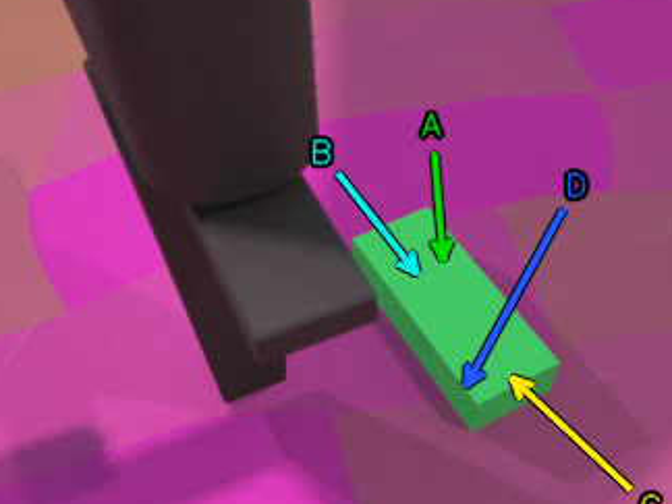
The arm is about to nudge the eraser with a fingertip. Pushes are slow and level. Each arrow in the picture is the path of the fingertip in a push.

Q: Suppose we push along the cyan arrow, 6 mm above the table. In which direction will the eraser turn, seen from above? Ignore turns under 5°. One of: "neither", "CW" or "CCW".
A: neither
